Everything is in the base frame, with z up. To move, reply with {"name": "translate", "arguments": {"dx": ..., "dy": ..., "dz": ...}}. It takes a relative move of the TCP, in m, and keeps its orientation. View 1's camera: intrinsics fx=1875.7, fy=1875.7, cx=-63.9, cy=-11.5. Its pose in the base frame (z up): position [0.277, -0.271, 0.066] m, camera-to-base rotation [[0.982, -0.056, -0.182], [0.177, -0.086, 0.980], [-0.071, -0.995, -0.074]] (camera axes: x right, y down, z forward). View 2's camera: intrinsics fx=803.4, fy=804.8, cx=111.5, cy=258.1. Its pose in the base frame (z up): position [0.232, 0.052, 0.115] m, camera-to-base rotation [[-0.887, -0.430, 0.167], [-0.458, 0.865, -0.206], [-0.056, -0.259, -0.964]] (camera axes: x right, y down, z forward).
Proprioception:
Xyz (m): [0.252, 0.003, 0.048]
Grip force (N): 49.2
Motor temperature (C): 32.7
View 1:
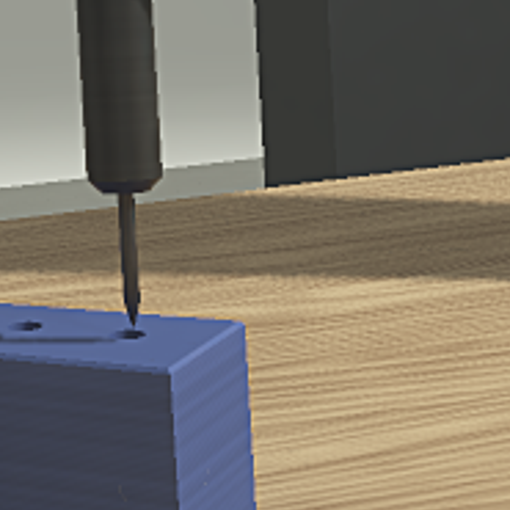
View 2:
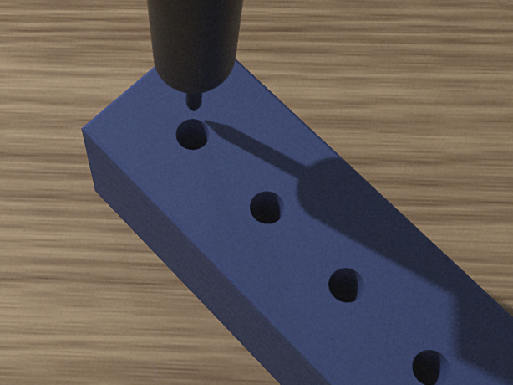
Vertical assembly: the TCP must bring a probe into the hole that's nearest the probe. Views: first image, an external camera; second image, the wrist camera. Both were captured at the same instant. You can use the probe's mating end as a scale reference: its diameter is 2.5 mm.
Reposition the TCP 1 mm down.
{"name": "translate", "arguments": {"dx": 0.000, "dy": 0.000, "dz": -0.001}}
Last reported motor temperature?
32.7 C
